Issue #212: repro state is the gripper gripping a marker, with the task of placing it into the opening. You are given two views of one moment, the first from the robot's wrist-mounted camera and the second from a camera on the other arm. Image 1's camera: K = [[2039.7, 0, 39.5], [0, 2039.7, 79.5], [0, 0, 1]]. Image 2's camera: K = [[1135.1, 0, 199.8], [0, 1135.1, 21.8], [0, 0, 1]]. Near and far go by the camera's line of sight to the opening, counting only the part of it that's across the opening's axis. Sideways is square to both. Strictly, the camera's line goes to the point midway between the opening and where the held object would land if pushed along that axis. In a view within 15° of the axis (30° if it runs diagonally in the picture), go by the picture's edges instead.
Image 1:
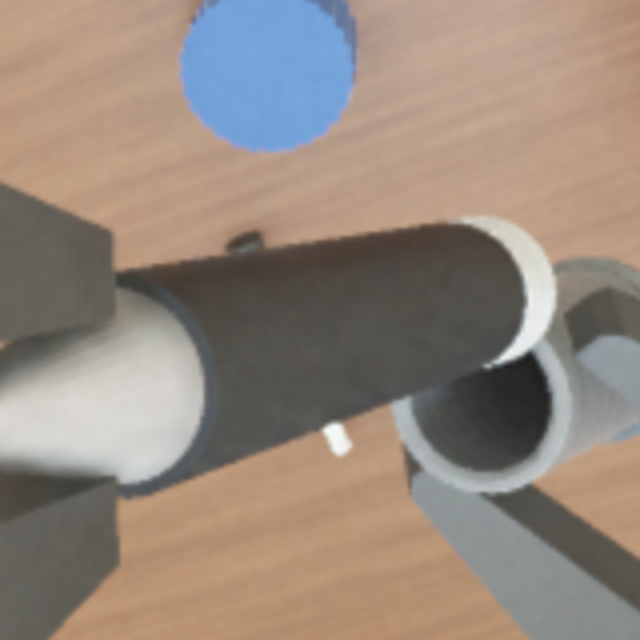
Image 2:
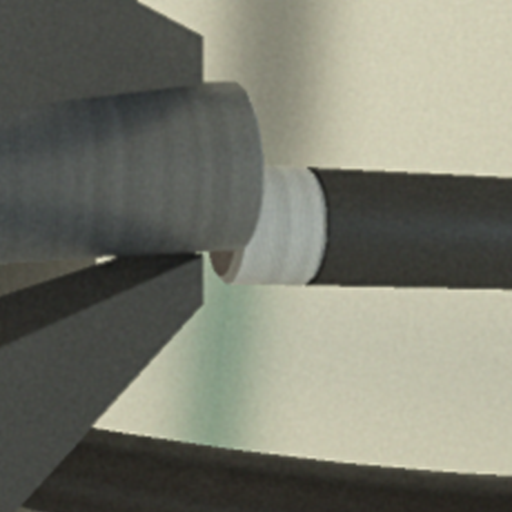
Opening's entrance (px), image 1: (476, 399)
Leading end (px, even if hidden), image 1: (485, 288)
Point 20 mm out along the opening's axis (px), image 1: (408, 427)
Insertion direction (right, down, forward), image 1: [0.54, -0.02, 0.84]
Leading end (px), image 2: (221, 222)
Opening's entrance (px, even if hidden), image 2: (237, 164)
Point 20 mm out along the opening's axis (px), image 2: (378, 159)
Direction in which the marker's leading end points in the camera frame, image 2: [-0.96, -0.08, -0.26]
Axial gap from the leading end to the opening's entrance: 0.7 mm
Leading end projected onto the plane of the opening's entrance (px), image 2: (216, 223)
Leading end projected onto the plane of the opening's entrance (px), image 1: (487, 288)

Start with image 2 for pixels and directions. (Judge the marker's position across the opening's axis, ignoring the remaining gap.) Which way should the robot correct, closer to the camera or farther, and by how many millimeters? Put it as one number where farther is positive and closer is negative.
-10.4 mm

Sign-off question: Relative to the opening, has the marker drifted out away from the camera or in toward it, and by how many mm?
Out away from the camera, 10.4 mm

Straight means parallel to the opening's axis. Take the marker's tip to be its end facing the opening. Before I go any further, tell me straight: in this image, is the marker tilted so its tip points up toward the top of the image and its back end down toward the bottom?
Yes

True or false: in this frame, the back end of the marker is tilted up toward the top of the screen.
False
